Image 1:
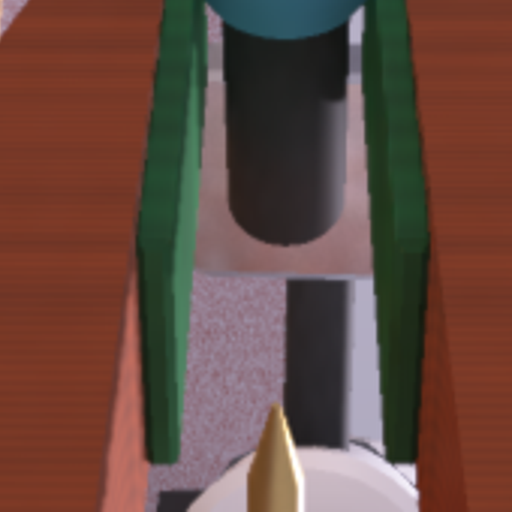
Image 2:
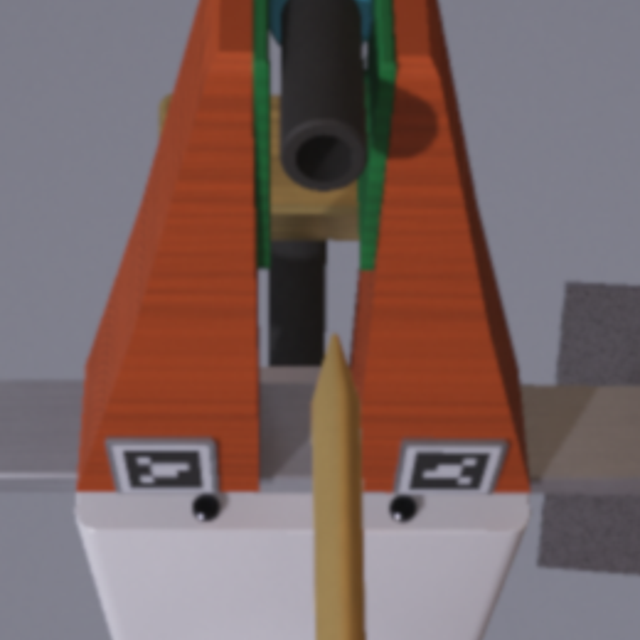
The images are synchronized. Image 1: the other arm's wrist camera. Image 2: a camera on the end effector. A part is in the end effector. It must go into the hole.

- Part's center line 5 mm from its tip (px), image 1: [275, 455]
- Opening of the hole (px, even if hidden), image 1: [286, 199]
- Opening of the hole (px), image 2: [324, 158]
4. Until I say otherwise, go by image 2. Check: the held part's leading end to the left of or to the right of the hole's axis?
Right
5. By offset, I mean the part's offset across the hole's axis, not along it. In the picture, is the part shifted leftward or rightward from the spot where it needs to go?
It's shifted rightward.
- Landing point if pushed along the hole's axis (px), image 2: [331, 194]
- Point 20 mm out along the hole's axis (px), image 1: [286, 349]
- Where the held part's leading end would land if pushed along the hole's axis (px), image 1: [274, 249]
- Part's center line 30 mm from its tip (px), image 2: [340, 630]
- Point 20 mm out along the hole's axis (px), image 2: [327, 296]
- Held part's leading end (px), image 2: [334, 335]
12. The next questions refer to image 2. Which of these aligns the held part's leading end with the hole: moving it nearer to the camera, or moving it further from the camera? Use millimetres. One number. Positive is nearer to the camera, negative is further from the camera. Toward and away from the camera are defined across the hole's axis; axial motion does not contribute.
4.7
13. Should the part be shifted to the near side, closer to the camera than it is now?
Yes
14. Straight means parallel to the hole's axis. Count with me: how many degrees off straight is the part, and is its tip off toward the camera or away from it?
19 degrees, toward the camera.
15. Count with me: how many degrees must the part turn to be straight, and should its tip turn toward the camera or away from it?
19 degrees, away from the camera.
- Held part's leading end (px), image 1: [275, 405]
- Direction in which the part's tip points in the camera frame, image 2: [-0.02, -0.97, 0.23]
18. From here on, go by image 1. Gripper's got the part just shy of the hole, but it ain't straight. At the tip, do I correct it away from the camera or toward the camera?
Toward
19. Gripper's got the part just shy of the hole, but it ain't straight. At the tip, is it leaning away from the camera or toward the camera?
Away
